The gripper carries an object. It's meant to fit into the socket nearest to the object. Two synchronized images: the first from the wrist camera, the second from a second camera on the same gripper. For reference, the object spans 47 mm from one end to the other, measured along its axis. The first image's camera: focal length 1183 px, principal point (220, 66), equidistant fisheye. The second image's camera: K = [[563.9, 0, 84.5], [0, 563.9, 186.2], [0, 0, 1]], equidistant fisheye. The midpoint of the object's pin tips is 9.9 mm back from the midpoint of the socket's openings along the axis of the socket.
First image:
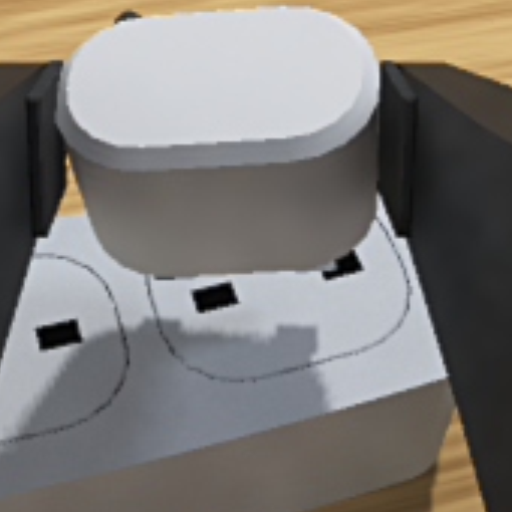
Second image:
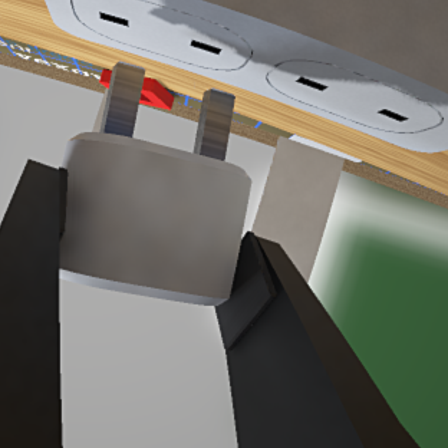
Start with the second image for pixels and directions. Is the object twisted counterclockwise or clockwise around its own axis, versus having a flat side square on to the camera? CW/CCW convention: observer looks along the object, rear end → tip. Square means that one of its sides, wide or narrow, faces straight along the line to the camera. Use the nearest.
clockwise
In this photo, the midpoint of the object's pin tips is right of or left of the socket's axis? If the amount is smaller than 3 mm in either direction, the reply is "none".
right
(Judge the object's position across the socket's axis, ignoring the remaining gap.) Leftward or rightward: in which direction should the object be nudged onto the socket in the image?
Leftward
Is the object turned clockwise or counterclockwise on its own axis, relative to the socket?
clockwise
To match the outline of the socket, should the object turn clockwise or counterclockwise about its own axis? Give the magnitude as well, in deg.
counterclockwise, 17°
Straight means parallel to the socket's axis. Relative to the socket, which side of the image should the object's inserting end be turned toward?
Right
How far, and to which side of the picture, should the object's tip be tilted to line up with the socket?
7° to the right
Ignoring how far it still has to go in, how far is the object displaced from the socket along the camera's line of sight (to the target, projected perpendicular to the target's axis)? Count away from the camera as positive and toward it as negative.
-2 mm
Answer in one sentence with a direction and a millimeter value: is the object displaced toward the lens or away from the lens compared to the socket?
It is displaced 2 mm toward the lens.
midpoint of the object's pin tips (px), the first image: (244, 266)
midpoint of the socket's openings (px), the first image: (278, 281)
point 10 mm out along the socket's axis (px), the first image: (280, 246)
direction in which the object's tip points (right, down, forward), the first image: [0.10, 0.65, 0.75]
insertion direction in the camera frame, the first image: [0.00, 0.70, 0.71]
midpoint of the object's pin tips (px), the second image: (176, 79)
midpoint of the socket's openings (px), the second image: (159, 32)
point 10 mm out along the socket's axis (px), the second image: (147, 72)
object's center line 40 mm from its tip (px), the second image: (141, 257)
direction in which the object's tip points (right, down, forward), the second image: [0.20, -0.98, 0.07]
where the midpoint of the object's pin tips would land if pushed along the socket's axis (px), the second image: (188, 38)
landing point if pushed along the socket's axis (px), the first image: (243, 300)
